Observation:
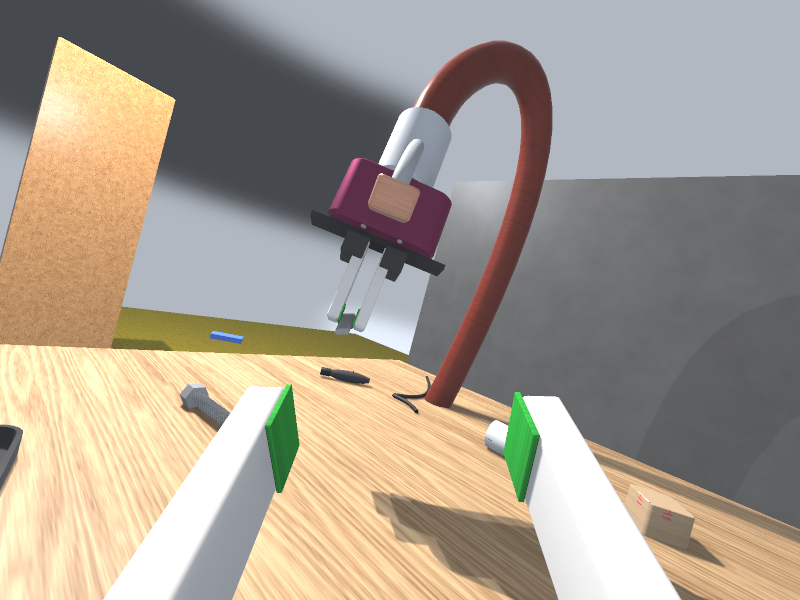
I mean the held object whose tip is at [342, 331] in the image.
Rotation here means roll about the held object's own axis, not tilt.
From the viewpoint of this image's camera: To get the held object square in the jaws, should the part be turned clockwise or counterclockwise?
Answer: Clockwise

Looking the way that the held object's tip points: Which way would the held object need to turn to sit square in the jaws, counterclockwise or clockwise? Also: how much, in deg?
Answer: Counterclockwise, 28 deg

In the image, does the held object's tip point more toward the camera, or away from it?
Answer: Toward

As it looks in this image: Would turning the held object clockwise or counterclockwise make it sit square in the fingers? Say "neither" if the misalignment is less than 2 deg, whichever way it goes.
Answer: Clockwise

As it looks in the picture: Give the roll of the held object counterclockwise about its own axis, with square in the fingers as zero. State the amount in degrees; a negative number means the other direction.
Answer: 28
